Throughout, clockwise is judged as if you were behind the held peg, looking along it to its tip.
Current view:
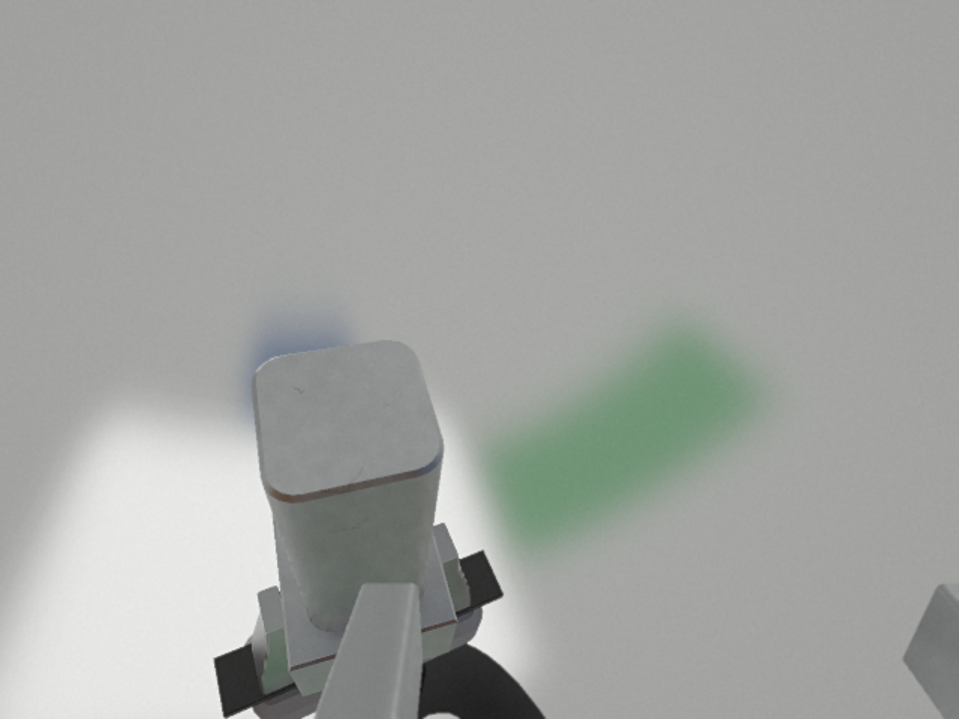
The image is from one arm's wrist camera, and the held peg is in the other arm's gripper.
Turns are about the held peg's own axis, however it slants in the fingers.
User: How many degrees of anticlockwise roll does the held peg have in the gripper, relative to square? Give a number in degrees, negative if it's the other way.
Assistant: 7

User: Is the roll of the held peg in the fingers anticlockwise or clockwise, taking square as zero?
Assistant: Anticlockwise
